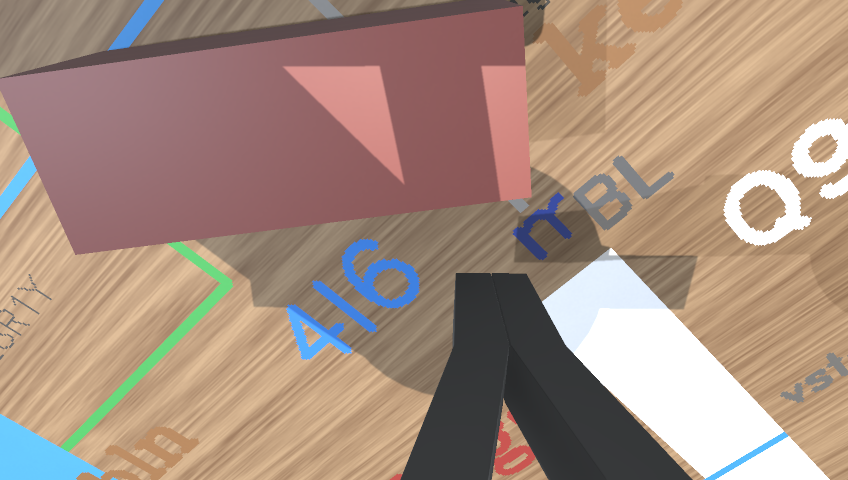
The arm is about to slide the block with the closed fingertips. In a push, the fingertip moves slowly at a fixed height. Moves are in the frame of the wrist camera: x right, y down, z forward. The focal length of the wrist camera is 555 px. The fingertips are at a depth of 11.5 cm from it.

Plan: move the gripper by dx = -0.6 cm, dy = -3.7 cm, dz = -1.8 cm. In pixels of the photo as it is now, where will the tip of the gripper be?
(467, 98)

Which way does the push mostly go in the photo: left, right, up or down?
up

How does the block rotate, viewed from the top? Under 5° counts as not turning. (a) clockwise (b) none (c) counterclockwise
c

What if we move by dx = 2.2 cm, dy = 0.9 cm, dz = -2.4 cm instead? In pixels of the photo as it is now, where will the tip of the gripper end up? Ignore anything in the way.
(641, 368)
